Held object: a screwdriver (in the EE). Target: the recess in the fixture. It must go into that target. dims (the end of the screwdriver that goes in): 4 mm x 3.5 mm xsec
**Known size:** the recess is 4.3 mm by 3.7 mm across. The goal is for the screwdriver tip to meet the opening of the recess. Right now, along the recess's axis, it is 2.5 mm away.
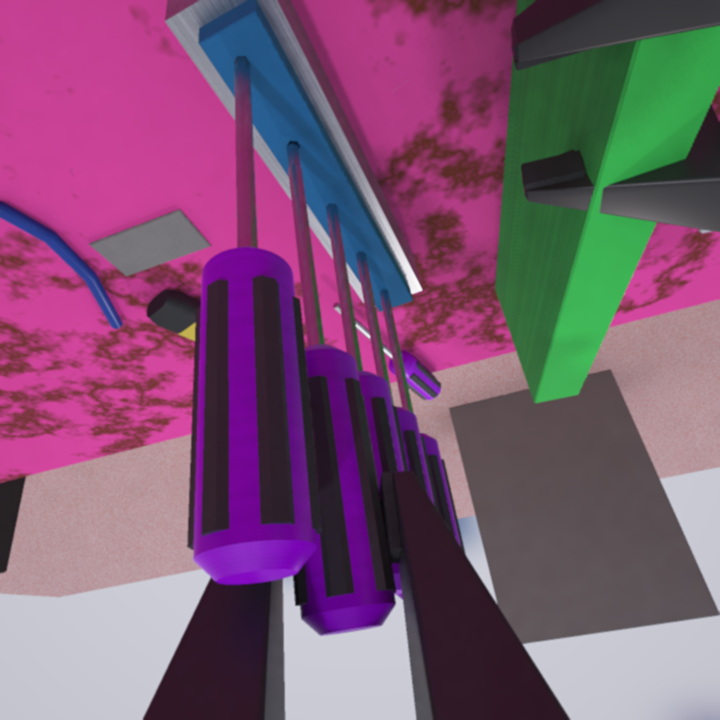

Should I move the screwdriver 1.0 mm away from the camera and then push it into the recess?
No. Roll the screwdriver 22.9° counterclockwise, as seen from its rear end. Then make that move, and guide it straight in.

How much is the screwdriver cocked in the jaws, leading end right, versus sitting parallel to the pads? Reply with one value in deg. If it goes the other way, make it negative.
-3.4

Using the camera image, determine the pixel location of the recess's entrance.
(293,146)

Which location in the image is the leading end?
(292,148)

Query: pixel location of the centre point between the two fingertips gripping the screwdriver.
(335,483)

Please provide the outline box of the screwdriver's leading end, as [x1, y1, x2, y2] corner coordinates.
[286, 143, 298, 154]

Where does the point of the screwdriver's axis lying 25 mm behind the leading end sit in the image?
(299,205)

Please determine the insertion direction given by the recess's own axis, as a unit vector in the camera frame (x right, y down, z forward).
[-0.13, -0.86, 0.50]

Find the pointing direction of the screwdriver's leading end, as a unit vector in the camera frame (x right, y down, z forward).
[-0.14, -0.85, 0.50]

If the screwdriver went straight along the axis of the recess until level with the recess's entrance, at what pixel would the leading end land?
(291,143)

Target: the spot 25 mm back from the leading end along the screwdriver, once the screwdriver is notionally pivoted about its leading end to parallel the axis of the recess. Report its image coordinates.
(298,205)
